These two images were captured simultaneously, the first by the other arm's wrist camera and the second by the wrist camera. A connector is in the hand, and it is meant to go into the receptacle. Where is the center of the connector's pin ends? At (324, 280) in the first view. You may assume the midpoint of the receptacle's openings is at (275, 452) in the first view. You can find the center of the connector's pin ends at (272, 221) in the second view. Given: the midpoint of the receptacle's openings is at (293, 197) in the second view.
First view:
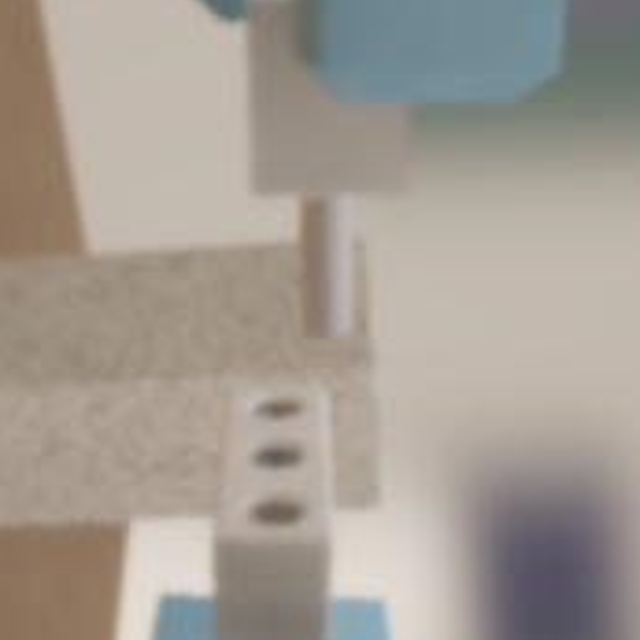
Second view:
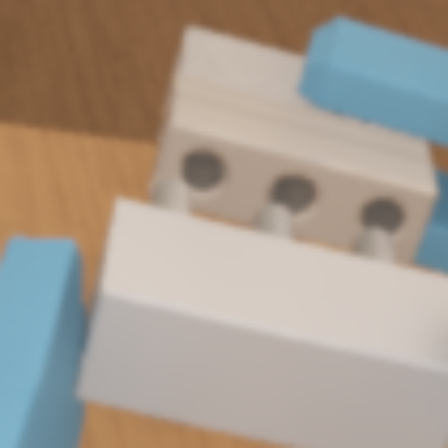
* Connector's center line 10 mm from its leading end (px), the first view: (323, 141)
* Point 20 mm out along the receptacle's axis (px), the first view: (281, 179)
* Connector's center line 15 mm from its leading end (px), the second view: (274, 329)
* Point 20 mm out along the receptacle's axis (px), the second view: (293, 315)
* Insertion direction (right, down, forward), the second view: [0.02, -0.30, 0.95]
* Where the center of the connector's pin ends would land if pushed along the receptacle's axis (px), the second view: (274, 157)
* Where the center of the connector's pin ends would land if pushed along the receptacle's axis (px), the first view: (319, 437)

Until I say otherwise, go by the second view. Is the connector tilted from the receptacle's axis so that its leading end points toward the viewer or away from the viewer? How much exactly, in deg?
3° toward

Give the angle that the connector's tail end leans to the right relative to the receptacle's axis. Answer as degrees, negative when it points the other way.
1

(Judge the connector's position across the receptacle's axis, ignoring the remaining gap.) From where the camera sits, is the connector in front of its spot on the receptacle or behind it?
in front

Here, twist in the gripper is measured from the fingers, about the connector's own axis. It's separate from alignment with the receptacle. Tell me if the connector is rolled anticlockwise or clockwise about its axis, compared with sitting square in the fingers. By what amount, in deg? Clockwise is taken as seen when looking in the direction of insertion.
15° clockwise

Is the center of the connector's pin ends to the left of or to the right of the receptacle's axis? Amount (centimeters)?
0.16 cm left

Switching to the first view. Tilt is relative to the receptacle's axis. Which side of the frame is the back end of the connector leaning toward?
Left
